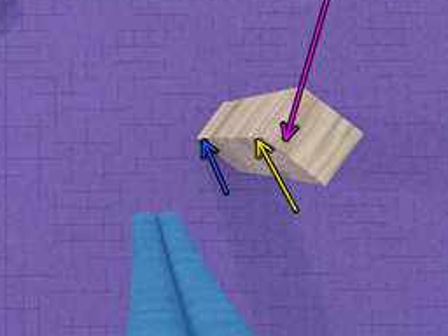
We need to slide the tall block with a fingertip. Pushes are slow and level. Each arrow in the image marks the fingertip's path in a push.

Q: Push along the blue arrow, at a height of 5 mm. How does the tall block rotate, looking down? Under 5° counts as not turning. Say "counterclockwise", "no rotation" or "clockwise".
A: clockwise
